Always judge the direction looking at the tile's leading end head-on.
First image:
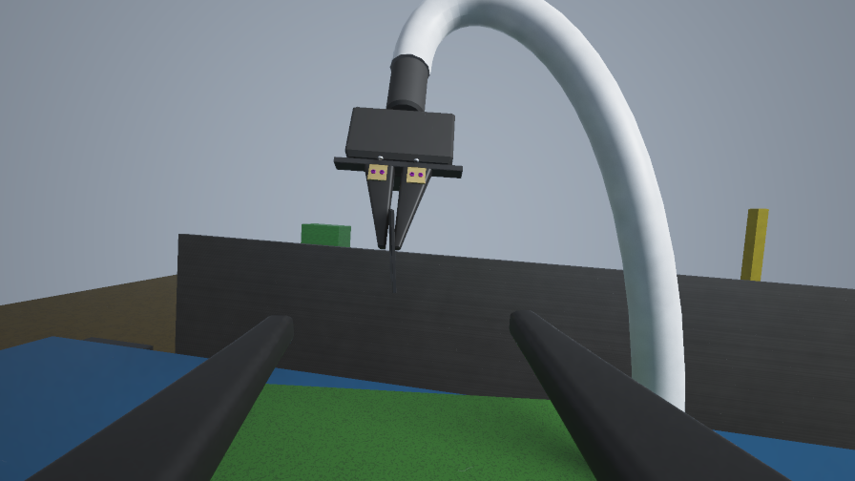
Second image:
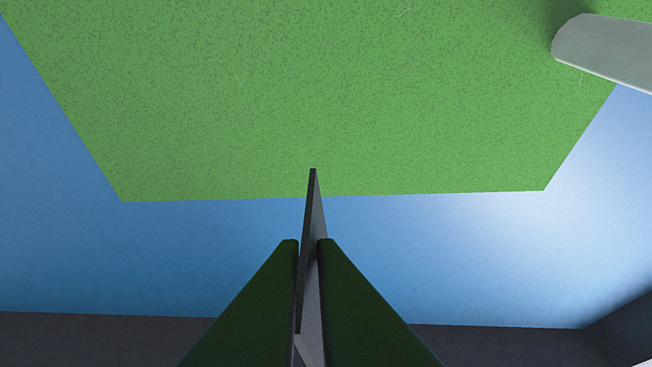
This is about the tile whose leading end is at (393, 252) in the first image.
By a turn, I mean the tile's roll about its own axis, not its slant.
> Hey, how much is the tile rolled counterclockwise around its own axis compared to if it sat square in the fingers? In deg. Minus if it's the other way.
5
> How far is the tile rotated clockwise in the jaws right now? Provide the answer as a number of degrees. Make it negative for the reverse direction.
-5
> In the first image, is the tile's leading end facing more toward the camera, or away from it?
toward
